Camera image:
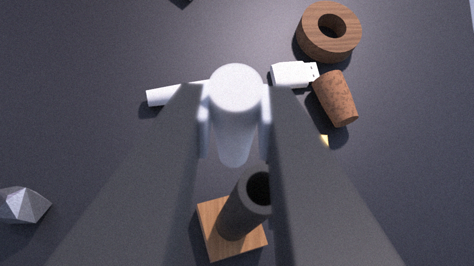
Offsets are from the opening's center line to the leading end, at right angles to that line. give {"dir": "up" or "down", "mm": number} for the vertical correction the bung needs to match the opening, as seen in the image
{"dir": "down", "mm": 9}

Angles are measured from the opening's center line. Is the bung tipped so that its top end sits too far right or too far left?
left

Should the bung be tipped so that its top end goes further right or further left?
right

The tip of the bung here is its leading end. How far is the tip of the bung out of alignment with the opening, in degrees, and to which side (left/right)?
7.3 degrees, right

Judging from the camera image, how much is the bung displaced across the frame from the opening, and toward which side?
12 mm toward the left

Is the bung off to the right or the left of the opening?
It's off to the left.

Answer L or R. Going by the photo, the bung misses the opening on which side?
L
